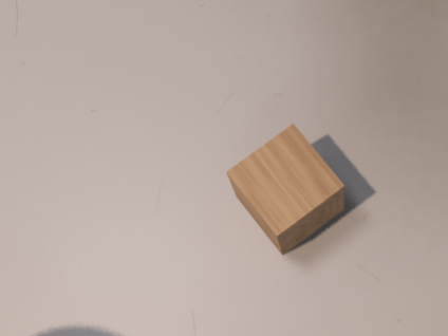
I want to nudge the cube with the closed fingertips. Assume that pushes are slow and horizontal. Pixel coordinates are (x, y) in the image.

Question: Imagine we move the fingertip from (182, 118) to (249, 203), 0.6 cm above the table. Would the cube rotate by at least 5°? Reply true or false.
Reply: true

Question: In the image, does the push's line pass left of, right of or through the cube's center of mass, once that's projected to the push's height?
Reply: Left of it

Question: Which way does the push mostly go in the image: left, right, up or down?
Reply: down
